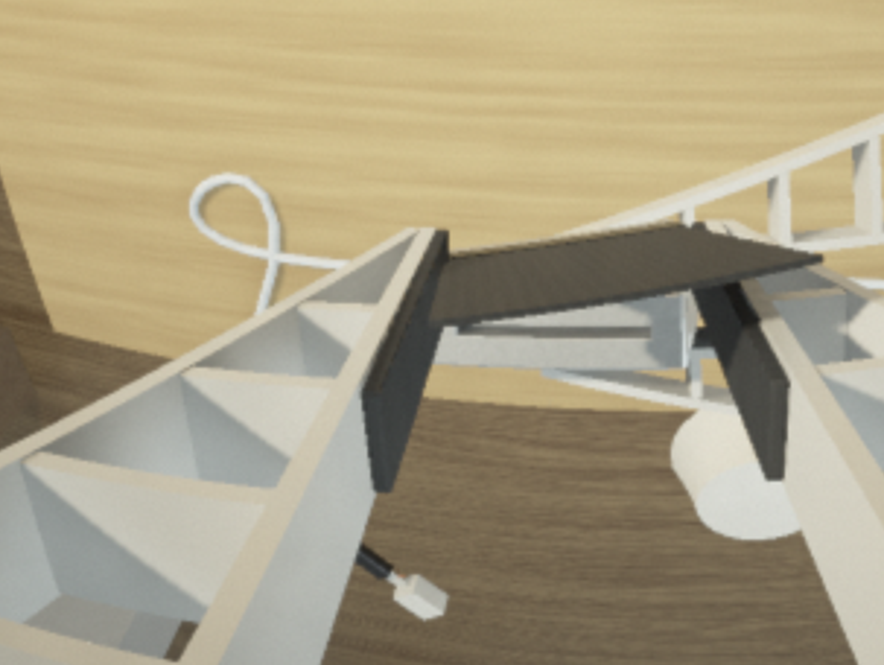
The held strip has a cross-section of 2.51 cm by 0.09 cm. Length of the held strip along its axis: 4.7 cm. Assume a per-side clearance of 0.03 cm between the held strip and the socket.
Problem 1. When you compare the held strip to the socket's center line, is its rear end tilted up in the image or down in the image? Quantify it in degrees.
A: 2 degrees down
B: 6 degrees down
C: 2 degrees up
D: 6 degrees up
D
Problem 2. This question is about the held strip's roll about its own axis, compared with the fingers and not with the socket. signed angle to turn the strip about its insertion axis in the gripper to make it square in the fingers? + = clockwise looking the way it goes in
+6°
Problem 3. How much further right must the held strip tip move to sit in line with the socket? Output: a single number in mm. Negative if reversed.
-4.0
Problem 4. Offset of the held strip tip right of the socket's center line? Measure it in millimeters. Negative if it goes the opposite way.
4.0
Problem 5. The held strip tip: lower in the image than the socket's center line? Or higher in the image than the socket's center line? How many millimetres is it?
higher, 15.0 mm
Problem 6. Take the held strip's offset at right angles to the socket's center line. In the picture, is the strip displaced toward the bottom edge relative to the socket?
No
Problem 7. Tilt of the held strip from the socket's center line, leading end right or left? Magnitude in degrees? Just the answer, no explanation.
left, 18 degrees
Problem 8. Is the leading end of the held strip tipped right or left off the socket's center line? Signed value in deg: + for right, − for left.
-18
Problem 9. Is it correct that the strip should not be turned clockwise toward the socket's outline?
No
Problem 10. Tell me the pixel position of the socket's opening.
(550, 332)
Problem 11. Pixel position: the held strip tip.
(558, 239)
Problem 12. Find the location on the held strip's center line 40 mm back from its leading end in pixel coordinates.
(615, 282)
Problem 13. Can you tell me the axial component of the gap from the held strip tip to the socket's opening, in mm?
13.3 mm
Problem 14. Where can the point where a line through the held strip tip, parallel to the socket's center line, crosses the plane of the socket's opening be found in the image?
(581, 222)
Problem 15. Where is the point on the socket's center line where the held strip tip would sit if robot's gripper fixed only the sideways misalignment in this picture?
(524, 362)
